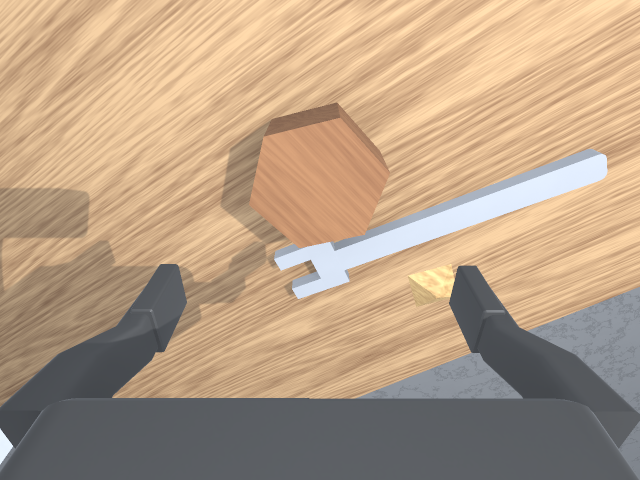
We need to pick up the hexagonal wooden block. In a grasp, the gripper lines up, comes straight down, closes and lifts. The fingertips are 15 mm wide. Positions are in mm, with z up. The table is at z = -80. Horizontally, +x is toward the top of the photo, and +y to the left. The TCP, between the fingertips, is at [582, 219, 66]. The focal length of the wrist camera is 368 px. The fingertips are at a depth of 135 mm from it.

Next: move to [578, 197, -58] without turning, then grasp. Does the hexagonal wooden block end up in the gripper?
No

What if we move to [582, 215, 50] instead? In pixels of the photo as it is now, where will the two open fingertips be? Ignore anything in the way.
[203, 259] and [448, 260]

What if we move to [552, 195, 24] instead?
[267, 280] and [462, 281]

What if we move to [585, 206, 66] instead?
[217, 277] and [490, 278]

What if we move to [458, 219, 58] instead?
[230, 451] and [407, 452]
